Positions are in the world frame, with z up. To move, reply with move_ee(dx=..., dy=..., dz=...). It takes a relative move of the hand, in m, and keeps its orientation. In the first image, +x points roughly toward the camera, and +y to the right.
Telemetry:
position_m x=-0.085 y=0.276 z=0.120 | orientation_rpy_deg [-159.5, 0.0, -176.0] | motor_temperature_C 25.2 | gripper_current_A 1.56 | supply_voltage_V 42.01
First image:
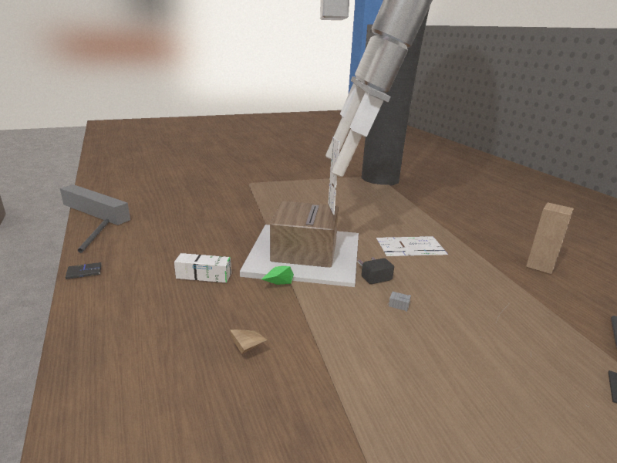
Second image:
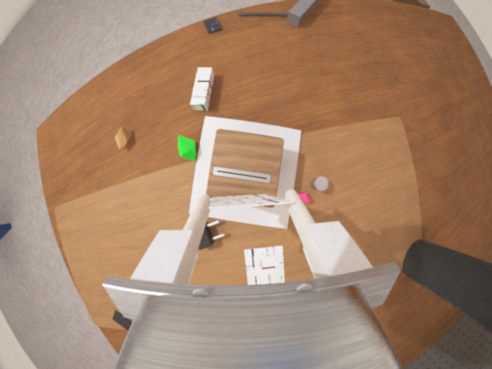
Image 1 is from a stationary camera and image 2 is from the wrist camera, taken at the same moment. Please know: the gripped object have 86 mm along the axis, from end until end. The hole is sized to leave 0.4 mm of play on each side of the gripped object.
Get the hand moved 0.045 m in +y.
move_ee(dx=0.000, dy=0.045, dz=0.000)
